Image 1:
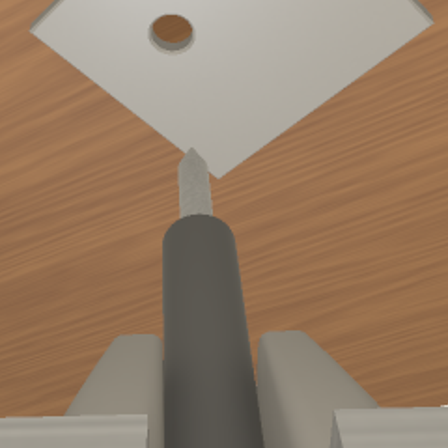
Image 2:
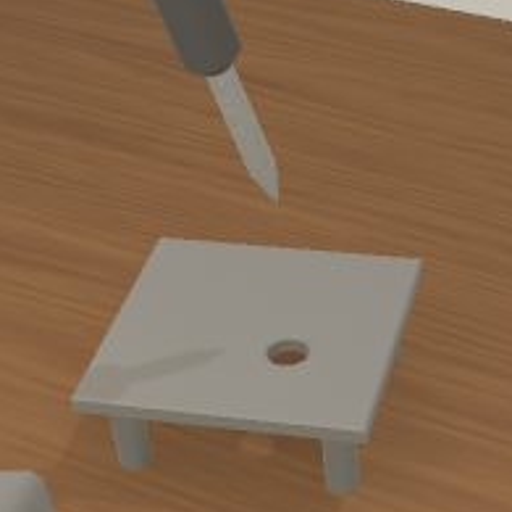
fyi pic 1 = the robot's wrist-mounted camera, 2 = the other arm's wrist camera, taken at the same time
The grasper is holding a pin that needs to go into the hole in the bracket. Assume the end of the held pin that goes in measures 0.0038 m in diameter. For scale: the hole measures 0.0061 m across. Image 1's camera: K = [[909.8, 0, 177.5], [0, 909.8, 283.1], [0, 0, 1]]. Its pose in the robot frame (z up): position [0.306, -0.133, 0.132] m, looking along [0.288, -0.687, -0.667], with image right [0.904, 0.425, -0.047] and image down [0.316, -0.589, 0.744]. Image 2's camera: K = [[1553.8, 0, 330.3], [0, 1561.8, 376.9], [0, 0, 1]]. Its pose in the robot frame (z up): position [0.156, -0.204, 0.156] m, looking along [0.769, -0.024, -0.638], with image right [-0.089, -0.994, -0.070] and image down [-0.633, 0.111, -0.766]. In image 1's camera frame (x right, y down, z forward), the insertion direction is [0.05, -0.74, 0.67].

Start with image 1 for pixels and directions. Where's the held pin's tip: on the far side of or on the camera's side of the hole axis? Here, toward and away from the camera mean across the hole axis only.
Far side

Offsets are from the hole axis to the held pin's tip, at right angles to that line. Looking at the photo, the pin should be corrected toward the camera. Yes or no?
Yes

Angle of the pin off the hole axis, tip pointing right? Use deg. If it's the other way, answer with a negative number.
-3

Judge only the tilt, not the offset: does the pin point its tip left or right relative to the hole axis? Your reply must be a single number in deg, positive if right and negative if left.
-3

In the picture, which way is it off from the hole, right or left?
right

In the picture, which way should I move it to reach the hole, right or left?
left

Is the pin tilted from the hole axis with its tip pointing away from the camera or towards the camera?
Away

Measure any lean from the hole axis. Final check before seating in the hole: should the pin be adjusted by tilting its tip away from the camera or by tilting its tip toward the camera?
It should be adjusted by tilting its tip 15° toward the camera.

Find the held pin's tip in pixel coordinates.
[191, 149]

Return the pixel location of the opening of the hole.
[171, 34]

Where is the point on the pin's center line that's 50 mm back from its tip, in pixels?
[210, 398]

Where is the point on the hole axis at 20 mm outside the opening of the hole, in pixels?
[163, 119]

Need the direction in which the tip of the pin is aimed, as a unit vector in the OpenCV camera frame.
[-0.02, -0.56, 0.83]

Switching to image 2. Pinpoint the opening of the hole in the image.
[287, 350]

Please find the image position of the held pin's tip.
[277, 200]

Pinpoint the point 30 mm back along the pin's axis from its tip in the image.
[196, 18]

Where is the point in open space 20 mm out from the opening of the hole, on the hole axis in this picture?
[274, 236]

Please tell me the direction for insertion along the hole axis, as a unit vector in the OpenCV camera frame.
[0.07, 0.77, 0.64]

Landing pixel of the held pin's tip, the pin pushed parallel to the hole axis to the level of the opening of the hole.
[291, 330]

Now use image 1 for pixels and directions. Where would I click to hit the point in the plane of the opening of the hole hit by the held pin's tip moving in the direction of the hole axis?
[197, 51]
